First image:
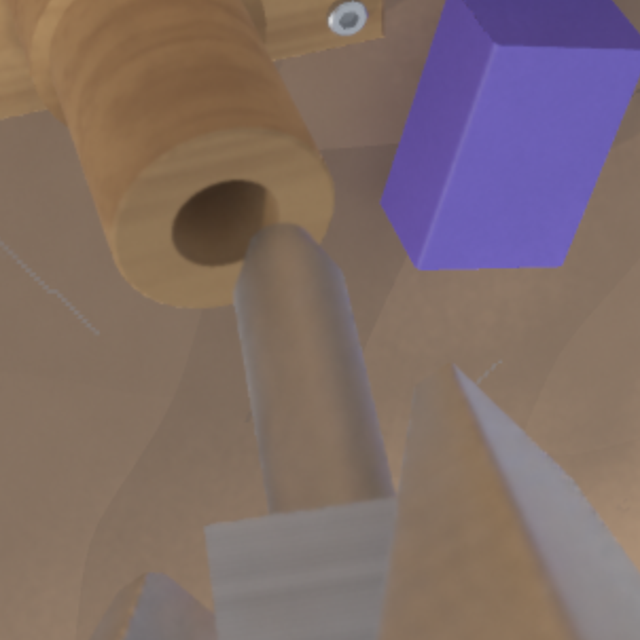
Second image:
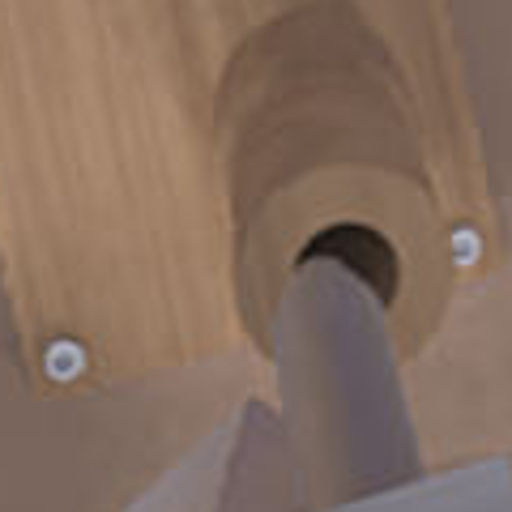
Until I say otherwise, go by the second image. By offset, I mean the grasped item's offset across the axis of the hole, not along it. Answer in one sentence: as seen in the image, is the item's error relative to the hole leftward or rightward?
Its error is leftward.

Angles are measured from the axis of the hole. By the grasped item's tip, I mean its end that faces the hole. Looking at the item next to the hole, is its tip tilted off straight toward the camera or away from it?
Its tip is tilted off toward the camera.

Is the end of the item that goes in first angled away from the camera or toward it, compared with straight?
toward

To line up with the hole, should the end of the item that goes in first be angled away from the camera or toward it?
away

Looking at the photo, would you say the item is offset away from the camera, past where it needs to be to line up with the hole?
No

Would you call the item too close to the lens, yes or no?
Yes

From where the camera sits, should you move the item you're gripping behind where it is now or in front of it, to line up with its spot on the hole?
Behind
